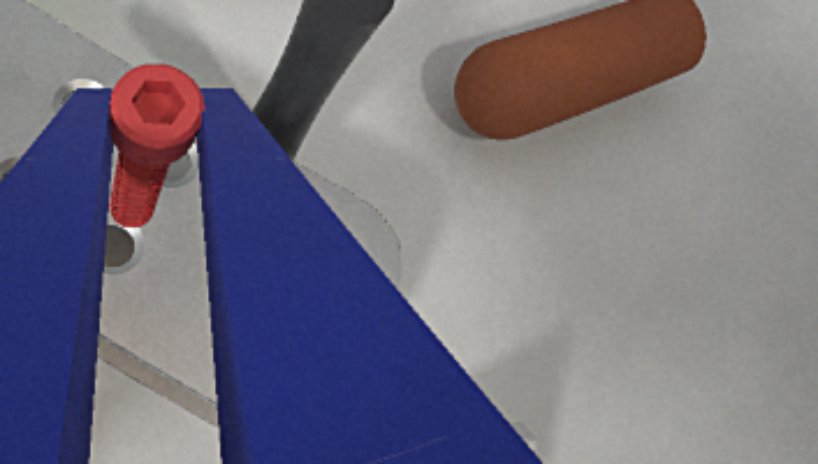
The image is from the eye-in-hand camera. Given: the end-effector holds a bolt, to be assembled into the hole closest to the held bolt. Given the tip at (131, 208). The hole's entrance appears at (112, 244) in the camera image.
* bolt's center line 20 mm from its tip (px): (141, 168)
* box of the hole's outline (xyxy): [90, 223, 135, 265]
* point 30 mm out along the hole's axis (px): (123, 197)
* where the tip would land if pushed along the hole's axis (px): (121, 246)

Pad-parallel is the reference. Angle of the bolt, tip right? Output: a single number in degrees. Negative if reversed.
-6

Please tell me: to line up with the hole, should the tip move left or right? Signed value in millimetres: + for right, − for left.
-1.8

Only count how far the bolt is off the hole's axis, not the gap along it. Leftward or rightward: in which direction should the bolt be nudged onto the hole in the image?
Leftward
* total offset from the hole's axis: 1.8 mm
